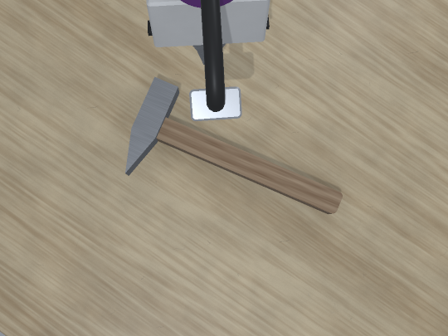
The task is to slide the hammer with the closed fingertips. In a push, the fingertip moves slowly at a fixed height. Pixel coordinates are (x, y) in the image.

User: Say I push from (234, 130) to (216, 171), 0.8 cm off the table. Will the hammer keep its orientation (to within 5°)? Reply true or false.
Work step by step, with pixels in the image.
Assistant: In the image, it goes mostly down.
The center of mass is at (162, 125).
The push's line passes right of the center of mass.
Pushing down, right of the center of mass, turns it clockwise.
Answer: false
